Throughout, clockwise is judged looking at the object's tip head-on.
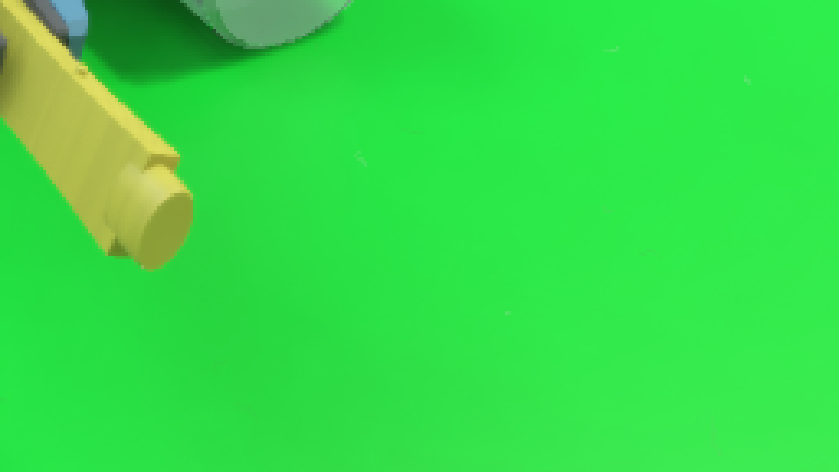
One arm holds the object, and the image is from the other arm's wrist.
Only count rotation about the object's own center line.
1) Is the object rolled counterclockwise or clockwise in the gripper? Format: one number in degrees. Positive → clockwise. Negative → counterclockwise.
19
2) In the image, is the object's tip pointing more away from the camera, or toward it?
toward
